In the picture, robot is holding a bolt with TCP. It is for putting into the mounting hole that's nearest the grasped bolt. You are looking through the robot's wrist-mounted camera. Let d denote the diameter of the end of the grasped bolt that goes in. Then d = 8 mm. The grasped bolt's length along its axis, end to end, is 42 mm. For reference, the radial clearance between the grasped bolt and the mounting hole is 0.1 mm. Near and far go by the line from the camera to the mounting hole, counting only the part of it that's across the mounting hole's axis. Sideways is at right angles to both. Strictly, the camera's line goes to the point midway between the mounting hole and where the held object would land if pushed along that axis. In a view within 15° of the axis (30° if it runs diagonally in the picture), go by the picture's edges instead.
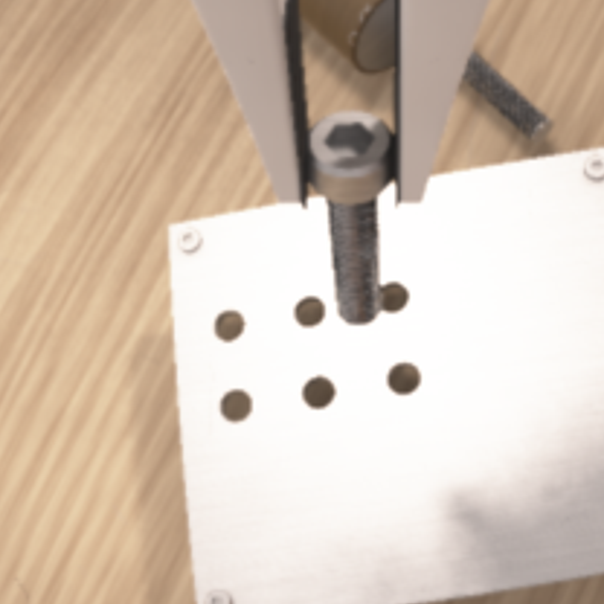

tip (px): (358, 308)
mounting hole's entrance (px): (403, 378)
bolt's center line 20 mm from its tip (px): (354, 237)
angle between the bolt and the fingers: 0°
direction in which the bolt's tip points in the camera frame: [-0.05, 0.56, 0.82]
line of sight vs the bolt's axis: 33°
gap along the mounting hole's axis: 61.3 mm
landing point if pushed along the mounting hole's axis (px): (406, 398)
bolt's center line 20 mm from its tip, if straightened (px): (335, 265)
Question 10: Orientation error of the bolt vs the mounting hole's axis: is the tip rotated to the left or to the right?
left
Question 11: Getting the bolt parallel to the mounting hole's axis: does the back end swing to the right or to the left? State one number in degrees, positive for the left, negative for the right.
13
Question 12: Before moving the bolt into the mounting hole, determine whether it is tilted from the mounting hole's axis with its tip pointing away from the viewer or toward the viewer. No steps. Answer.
toward
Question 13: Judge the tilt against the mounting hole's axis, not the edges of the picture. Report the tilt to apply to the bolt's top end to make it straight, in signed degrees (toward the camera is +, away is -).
+9°
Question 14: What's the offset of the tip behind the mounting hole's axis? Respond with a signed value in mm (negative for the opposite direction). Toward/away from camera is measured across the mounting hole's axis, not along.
-4.4
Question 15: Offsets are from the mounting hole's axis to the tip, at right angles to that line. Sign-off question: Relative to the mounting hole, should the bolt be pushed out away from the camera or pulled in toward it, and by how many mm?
Out away from the camera, 4.4 mm
